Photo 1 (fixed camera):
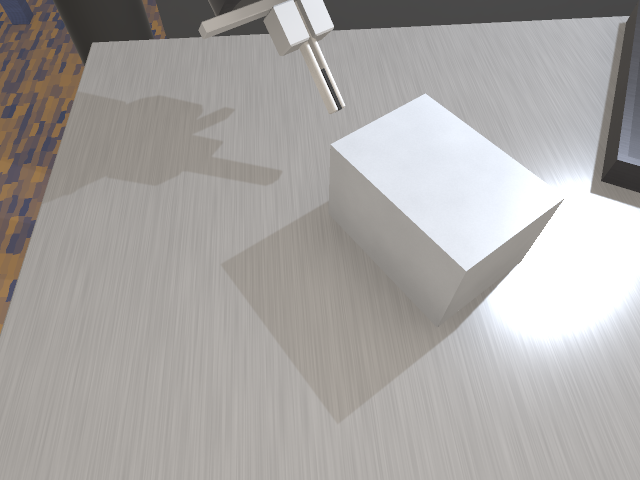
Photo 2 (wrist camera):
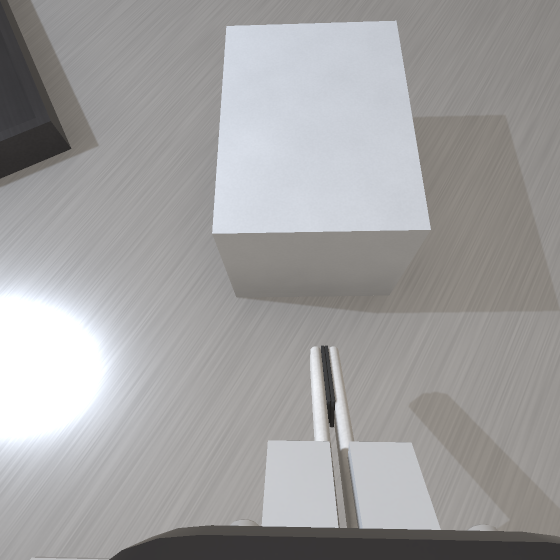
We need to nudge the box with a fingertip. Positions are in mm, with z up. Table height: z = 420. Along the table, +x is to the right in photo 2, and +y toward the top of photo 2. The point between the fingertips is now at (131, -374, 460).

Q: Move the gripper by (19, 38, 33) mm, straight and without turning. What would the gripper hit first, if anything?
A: Nothing

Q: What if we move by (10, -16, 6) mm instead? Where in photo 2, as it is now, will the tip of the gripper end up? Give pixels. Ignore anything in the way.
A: (363, 406)

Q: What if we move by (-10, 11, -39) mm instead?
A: (293, 351)

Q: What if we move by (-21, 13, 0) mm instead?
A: (260, 318)

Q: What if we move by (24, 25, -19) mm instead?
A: (379, 302)

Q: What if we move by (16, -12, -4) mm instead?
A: (374, 396)

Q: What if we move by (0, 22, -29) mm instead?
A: (316, 318)

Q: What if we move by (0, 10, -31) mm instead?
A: (317, 348)
